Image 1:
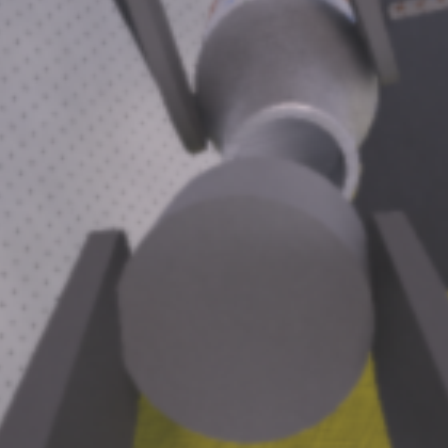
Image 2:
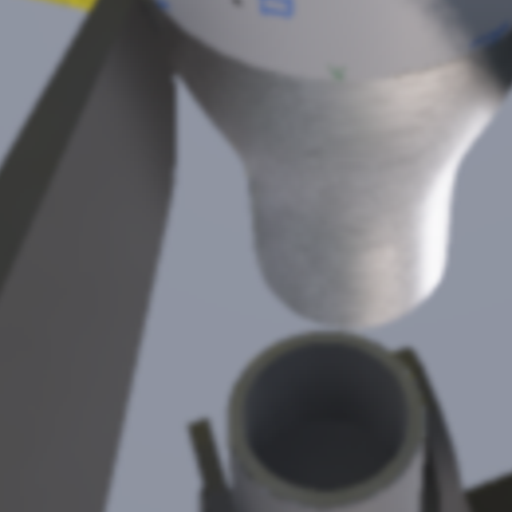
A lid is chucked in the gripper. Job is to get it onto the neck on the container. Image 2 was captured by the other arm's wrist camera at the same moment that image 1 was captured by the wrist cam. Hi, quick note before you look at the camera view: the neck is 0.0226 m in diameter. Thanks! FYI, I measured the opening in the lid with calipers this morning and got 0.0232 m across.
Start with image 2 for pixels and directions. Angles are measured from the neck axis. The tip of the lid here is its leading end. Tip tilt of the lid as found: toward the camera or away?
As found, the tip is tilted 9° away from the camera.

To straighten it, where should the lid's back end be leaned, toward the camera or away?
It should be leaned away from the camera.

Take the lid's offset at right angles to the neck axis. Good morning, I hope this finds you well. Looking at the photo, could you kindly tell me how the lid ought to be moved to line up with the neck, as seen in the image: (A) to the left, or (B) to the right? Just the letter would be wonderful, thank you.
B

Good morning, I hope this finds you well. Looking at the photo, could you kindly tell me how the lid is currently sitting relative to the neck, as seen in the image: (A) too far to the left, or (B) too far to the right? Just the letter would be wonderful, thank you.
A

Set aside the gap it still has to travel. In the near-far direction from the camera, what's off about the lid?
It's too near the camera.

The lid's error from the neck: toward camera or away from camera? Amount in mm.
Toward camera, 3 mm.

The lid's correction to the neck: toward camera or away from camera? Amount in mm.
Away from camera, 3 mm.
